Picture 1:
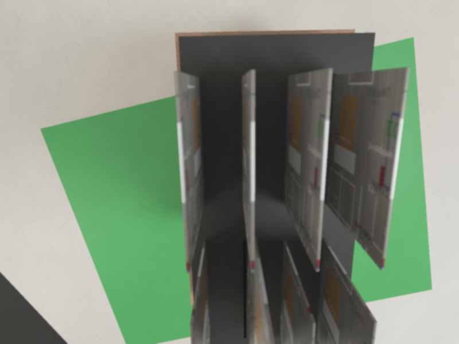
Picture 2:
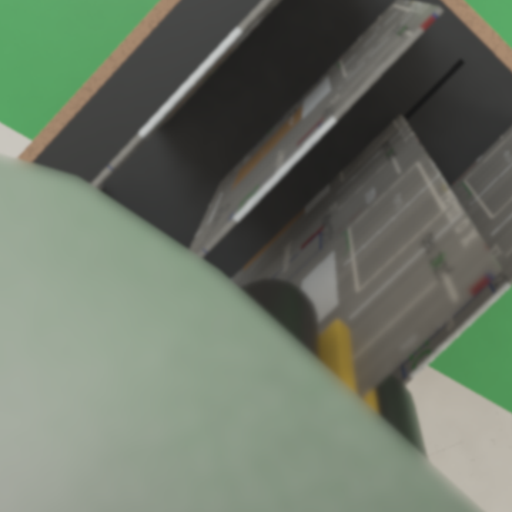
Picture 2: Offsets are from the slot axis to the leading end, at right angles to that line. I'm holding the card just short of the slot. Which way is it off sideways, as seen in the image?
Left.
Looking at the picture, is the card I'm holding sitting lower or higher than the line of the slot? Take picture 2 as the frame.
lower
